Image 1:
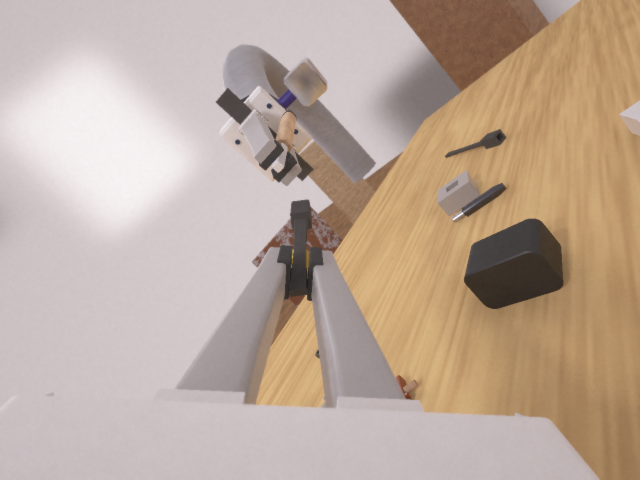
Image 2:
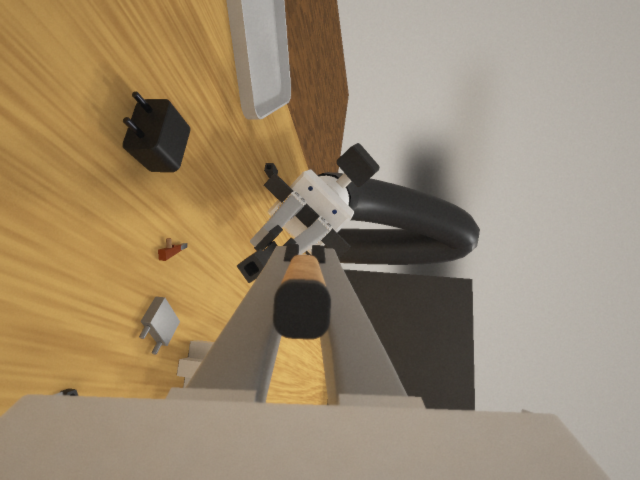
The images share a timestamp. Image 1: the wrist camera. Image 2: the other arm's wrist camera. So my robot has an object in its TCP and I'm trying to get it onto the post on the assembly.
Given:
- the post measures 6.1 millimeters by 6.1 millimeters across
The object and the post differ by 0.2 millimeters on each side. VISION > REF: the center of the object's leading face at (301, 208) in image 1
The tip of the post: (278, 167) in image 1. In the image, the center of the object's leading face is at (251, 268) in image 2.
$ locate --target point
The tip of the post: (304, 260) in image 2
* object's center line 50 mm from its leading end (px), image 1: (300, 245)
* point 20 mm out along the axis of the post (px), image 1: (275, 180)
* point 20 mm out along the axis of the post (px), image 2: (304, 257)
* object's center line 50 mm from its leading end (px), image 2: (266, 254)
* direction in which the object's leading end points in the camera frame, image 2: [-0.02, 0.11, -0.99]
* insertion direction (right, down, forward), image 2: [0.04, 0.04, -1.00]
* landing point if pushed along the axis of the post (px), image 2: (248, 270)
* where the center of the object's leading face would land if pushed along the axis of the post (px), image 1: (302, 201)

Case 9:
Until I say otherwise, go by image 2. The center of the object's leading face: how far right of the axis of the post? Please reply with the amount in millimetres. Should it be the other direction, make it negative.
-28.0

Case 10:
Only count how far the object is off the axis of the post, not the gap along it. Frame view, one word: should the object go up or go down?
up

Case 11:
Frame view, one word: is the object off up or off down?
down

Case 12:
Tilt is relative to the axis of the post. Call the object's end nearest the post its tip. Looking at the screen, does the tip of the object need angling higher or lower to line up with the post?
Higher

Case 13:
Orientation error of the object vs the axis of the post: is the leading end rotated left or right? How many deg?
left, 3 deg

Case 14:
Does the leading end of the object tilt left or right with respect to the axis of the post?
left

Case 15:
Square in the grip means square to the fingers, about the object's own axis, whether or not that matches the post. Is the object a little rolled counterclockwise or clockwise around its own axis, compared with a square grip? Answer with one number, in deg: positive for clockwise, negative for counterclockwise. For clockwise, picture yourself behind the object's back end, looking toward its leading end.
-12
